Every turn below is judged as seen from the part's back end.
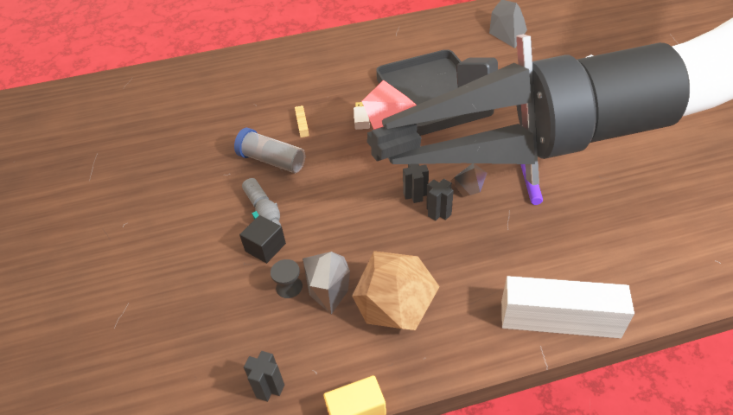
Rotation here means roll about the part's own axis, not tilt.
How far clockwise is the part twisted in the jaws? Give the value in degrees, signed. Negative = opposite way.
-24
